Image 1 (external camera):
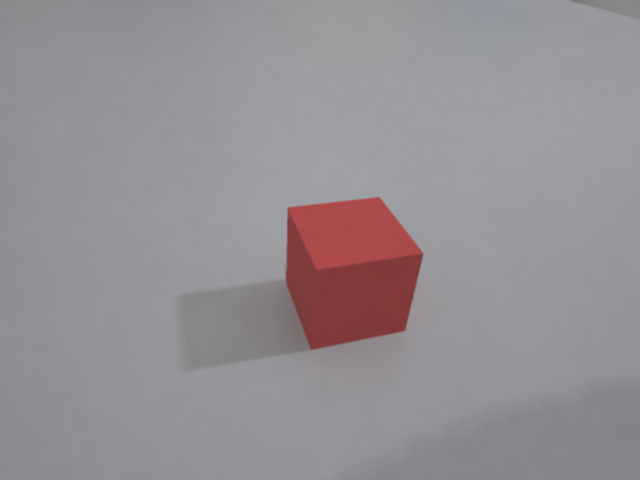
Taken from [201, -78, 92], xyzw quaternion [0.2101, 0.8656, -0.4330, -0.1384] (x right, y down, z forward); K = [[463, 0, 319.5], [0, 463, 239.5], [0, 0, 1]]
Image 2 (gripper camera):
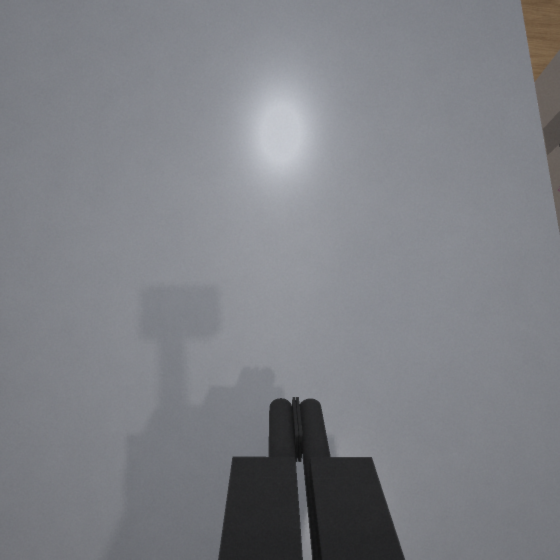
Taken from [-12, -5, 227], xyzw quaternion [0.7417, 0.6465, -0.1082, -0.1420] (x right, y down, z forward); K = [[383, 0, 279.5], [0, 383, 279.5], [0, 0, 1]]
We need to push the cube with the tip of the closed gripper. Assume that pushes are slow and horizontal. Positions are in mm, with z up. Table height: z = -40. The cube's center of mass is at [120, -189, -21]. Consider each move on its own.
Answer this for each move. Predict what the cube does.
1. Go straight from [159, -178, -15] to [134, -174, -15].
It slides, and turns counterclockwise by about 15° (seen from above).
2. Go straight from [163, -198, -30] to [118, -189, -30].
It slides along with almost no turn.
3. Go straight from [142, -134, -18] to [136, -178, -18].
It slides, and turns clockwise by about 20° (seen from above).
